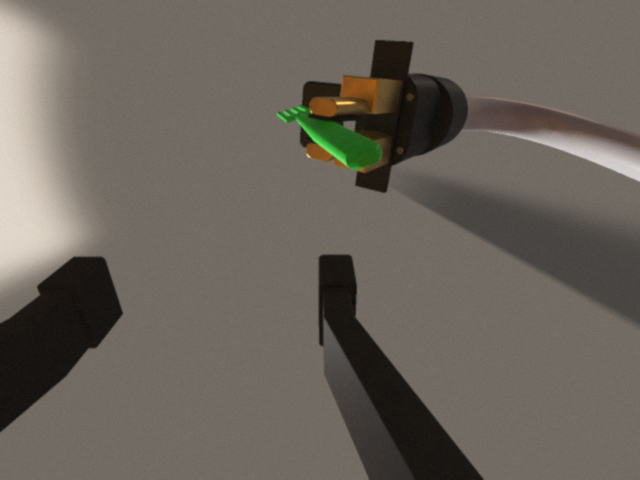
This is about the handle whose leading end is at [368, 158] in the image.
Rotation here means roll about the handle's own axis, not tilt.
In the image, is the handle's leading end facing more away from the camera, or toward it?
toward
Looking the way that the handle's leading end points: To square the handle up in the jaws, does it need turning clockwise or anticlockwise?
anticlockwise
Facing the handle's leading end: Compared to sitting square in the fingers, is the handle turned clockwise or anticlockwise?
anticlockwise
